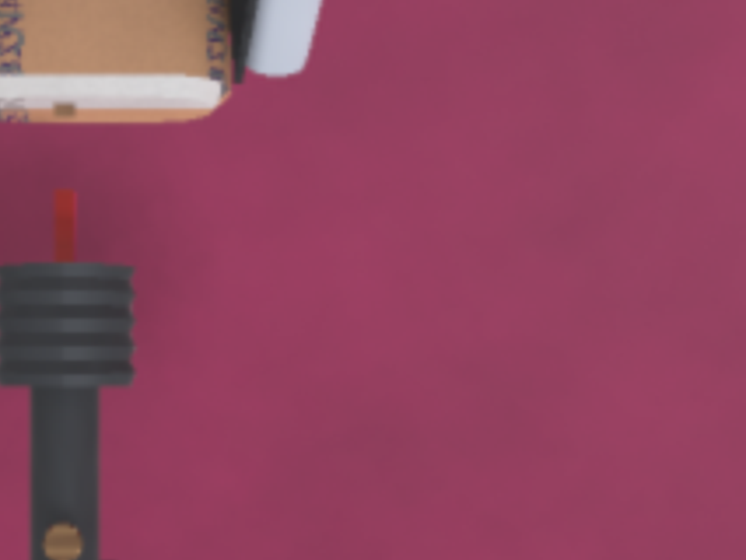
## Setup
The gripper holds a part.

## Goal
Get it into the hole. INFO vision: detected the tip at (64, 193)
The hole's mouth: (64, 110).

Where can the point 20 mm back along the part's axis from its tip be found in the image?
(64, 362)

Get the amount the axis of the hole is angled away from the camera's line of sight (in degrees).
77.5

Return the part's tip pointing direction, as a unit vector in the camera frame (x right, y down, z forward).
[0.00, -1.00, 0.05]

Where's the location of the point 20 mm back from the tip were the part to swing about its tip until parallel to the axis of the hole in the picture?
(64, 362)

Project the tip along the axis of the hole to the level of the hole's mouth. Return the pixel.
(64, 110)

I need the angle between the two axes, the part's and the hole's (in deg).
0.0

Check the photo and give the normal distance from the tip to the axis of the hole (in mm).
0.0
